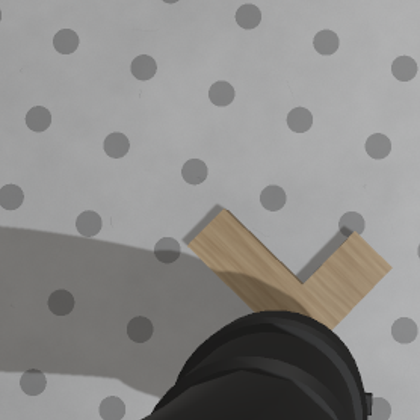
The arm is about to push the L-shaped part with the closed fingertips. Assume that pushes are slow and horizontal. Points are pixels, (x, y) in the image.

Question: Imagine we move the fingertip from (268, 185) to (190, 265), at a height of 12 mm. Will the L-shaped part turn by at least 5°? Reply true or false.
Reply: true
